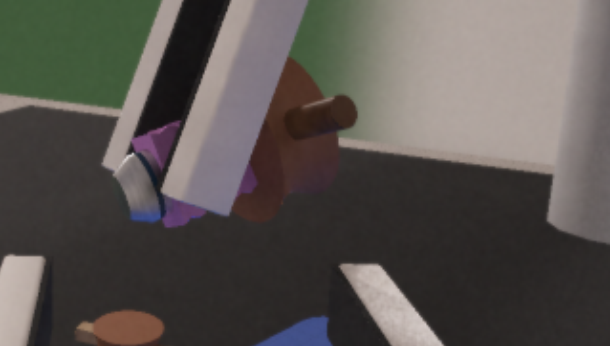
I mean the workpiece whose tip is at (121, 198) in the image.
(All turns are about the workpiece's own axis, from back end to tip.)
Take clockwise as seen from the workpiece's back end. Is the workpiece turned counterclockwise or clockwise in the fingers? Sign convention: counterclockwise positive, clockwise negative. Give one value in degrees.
-22
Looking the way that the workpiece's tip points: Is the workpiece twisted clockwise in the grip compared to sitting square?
Yes
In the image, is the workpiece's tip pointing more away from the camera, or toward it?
Toward
